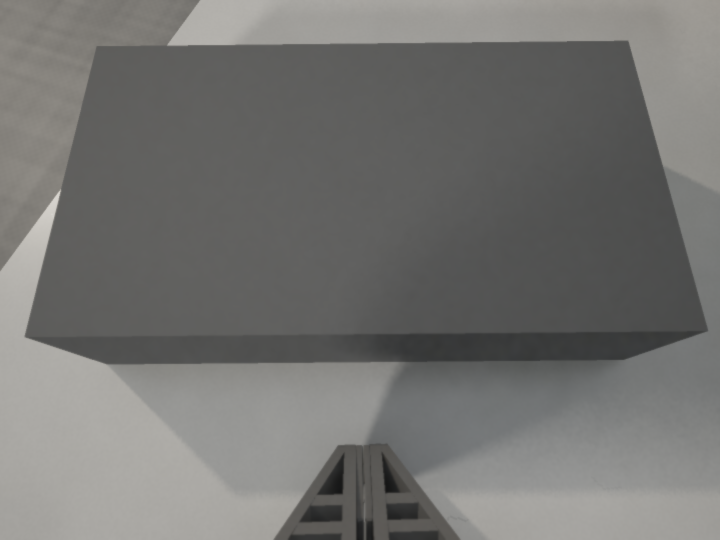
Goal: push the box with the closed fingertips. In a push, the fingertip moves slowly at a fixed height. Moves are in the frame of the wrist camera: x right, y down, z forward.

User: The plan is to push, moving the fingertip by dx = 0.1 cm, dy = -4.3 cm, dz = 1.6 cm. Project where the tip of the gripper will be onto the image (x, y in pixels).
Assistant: [367, 263]

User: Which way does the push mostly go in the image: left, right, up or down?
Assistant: up

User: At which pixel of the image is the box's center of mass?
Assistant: [363, 205]

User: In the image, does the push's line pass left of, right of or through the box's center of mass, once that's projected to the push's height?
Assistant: Through it

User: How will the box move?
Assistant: It slides along with almost no turn.

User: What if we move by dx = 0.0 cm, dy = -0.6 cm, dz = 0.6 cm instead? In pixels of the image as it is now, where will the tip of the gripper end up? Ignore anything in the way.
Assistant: [363, 431]

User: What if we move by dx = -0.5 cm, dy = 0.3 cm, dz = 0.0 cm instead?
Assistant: [340, 485]
